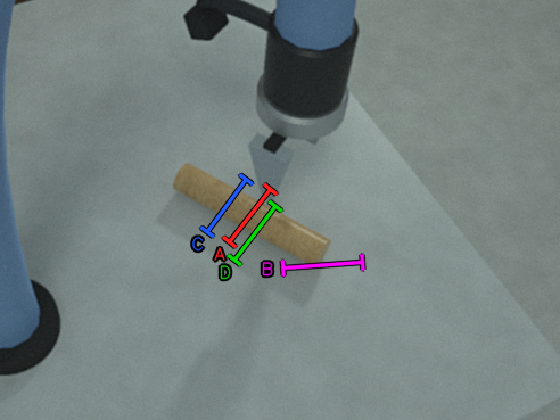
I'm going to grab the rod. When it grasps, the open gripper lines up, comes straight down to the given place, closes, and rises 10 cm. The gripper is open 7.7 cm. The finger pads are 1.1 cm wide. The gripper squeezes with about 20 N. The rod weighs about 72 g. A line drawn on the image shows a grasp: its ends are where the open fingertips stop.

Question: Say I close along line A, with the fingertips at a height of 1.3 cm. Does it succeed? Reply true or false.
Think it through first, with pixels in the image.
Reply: Open fingertips: [229, 242] and [270, 189]
Way in: clear.
The fingers overlap it by 1.8 cm from their tips.
Width at the pads: 3.0 cm
Once gripped, the pads press on it head-on.
Weight: about 72 g
Center of mass: [249, 213], 0.1 cm horizontally from the middle of where it's gripped
The pads can hold that.
Answer: true
